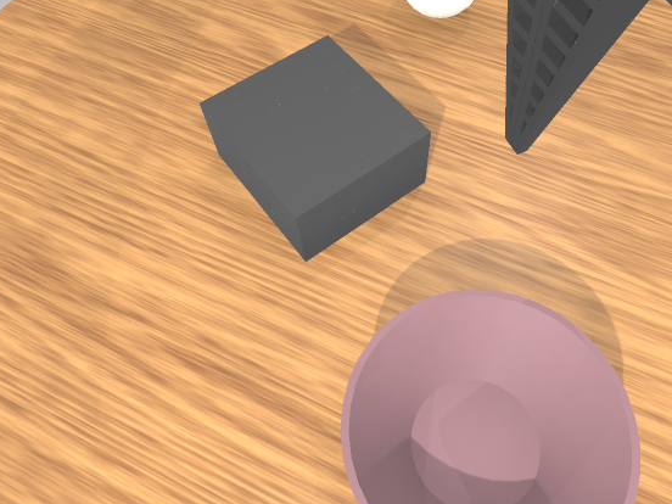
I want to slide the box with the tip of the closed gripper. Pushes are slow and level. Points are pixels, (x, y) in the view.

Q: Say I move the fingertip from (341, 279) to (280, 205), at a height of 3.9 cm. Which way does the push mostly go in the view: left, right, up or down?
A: up

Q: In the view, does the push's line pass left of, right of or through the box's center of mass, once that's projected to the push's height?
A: Left of it

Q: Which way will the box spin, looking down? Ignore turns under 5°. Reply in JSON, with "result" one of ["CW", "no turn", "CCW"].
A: {"result": "CW"}
